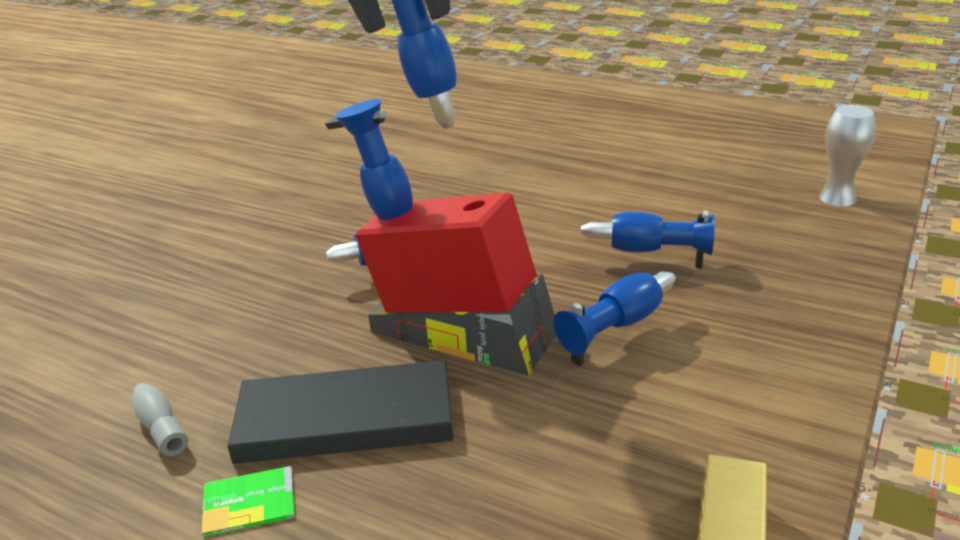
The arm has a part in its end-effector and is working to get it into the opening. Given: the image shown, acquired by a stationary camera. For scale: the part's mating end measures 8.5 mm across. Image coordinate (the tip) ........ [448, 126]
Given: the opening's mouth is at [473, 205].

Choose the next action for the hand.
It's lined up and straight, so push it straight in.
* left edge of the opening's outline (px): [463, 209]
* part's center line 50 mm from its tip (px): [408, 2]
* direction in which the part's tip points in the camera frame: [0.29, 0.87, 0.41]
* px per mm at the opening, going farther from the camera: 0.8
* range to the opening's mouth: 35.7 cm
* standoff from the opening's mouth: 35 mm
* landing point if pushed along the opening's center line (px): [473, 205]
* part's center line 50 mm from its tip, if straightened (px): [408, 2]
